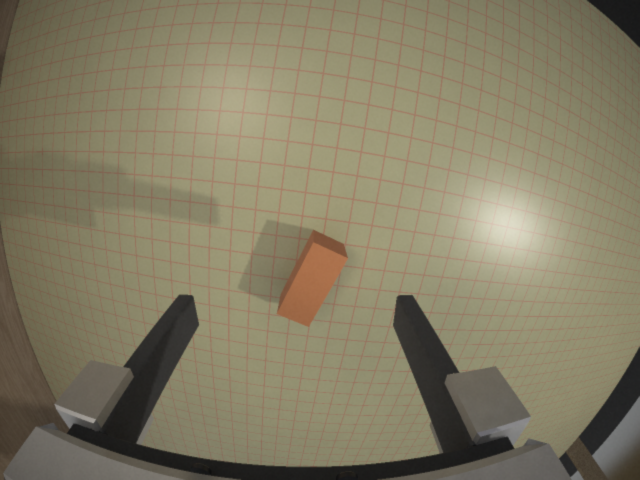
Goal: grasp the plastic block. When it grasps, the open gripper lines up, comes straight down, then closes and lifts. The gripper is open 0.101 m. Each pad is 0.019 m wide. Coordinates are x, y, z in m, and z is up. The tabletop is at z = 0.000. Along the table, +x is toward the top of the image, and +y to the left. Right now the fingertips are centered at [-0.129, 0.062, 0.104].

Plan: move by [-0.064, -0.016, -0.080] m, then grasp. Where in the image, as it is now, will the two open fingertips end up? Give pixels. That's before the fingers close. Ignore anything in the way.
[260, 327] and [381, 326]

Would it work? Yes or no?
No

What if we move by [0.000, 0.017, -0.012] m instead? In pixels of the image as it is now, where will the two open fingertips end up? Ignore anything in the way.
[176, 297] and [357, 300]

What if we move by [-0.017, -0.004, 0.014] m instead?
[202, 354] and [404, 354]

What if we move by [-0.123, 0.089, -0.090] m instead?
[169, 362] and [263, 370]

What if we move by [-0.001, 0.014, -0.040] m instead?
[197, 279] and [356, 280]
